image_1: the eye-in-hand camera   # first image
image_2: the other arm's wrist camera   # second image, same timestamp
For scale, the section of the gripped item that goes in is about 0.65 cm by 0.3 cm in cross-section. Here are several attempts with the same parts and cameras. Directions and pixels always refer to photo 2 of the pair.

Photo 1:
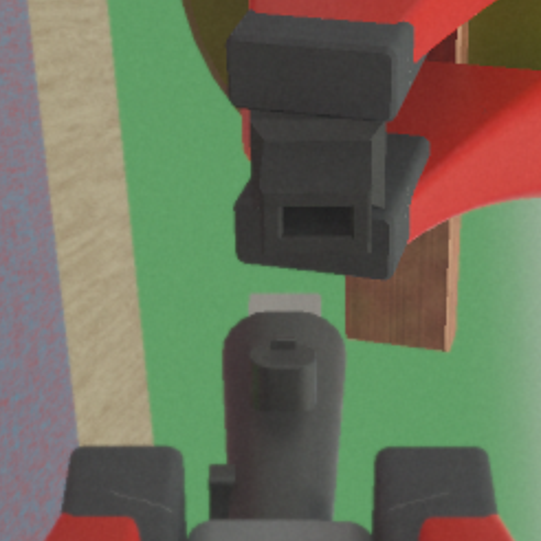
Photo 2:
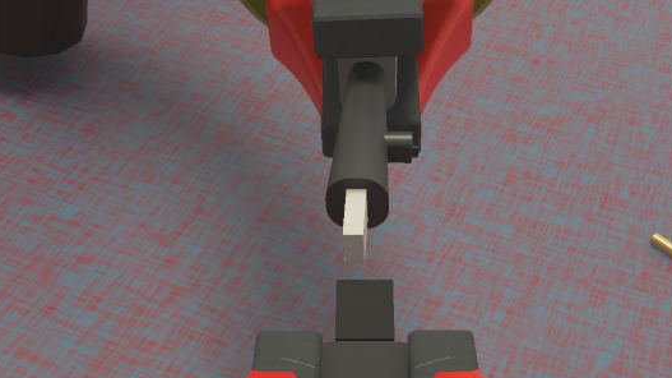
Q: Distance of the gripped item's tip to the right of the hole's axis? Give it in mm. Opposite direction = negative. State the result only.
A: -1.6

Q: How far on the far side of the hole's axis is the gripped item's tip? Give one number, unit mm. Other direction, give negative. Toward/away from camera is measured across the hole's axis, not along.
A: 2.7
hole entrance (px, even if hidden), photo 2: (364,305)
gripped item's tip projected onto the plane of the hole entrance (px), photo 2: (353,317)

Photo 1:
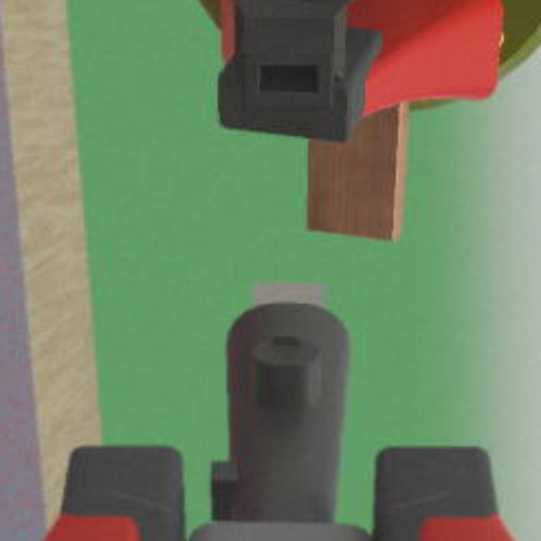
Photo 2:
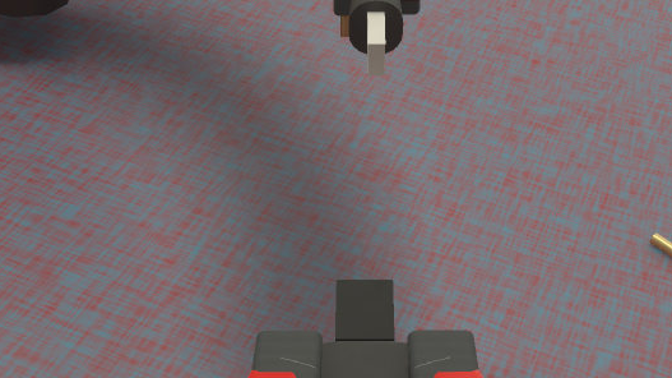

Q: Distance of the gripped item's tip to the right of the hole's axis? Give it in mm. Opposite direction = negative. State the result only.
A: 2.1

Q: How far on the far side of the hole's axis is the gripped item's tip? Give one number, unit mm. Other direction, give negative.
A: -1.0
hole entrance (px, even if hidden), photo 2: (364,305)
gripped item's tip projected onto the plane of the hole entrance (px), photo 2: (380,299)
